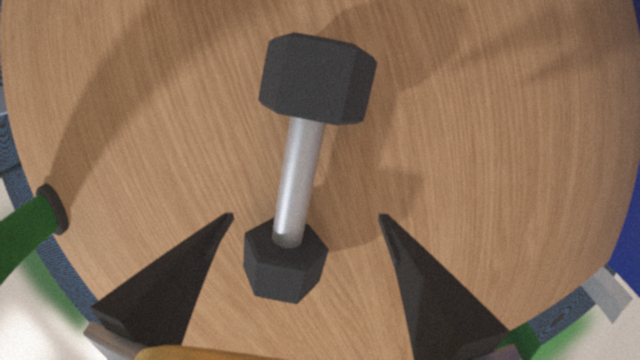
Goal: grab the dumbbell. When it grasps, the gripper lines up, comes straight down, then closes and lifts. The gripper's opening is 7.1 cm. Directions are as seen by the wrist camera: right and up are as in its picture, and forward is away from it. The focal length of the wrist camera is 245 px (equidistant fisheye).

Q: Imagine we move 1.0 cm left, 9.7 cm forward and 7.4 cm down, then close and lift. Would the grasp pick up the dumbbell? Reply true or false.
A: false

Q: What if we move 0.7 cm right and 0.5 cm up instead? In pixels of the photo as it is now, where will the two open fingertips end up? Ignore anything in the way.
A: [247, 205] and [392, 205]

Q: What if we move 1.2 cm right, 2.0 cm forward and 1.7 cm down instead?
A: [266, 240] and [388, 240]

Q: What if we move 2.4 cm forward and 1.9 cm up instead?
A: [247, 177] and [368, 177]

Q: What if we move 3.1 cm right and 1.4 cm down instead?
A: [295, 244] and [433, 240]

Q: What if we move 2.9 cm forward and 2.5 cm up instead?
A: [249, 168] and [366, 167]

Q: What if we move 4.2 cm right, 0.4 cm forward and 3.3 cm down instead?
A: [318, 277] and [444, 270]

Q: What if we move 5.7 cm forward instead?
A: [260, 204] and [359, 204]
